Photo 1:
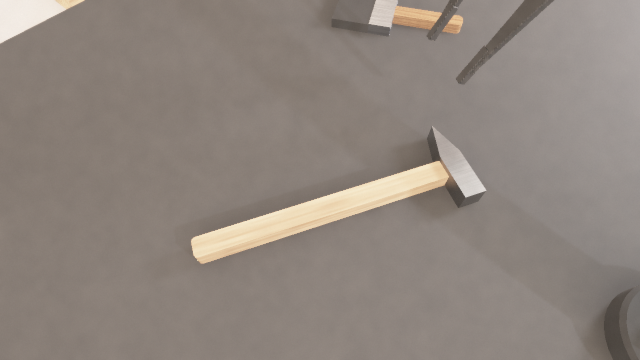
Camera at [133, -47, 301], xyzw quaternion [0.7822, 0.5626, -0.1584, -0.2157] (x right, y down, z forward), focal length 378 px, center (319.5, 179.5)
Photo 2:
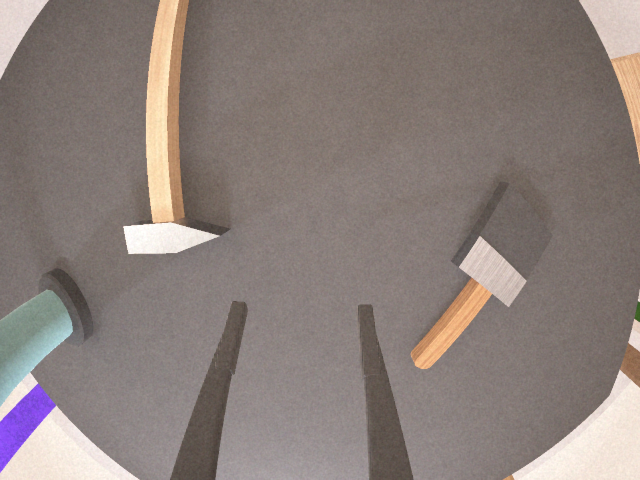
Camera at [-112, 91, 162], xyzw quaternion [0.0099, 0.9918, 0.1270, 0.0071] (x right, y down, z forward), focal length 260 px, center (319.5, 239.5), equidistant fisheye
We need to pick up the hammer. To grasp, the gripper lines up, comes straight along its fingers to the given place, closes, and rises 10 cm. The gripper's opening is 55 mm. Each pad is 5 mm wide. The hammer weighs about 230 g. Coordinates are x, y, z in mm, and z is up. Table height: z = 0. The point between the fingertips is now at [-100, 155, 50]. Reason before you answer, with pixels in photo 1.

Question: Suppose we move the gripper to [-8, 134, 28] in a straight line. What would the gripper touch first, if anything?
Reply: Path of the gripper's tip: [444, 59] to [466, 153]
Height above the table: 50 mm to 28 mm
Nothing is in the way.
Answer: Nothing
